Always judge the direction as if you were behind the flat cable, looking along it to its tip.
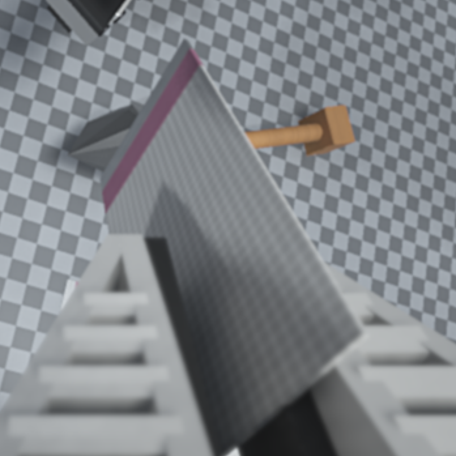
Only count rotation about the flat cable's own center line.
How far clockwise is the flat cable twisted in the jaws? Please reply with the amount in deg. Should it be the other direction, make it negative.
24.7
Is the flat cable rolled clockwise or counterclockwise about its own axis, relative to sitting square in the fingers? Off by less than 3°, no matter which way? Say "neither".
Clockwise
